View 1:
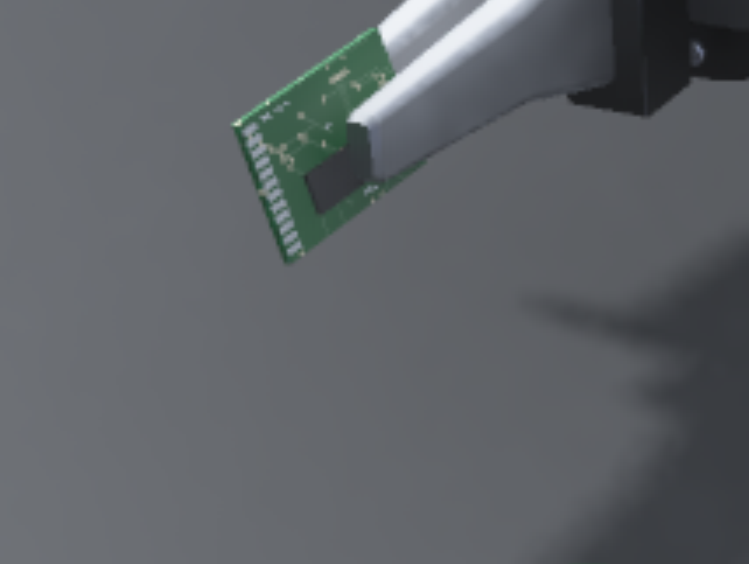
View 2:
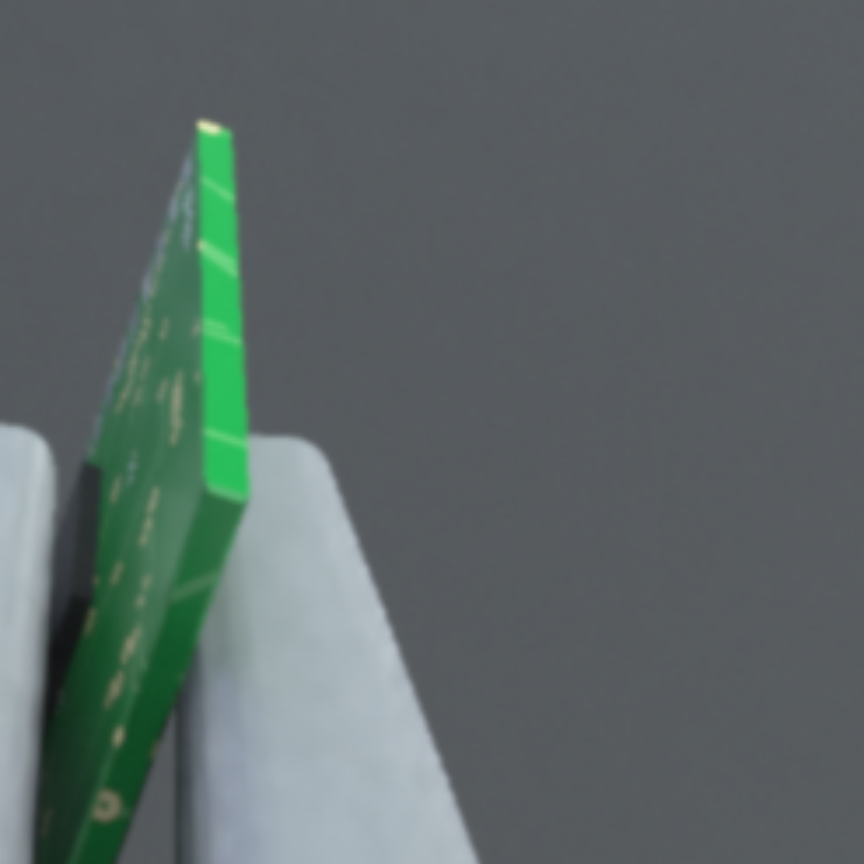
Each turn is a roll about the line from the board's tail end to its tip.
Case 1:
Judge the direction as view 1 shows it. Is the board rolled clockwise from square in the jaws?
No
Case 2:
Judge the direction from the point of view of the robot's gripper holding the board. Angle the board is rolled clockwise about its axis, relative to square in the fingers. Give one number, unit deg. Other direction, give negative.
16
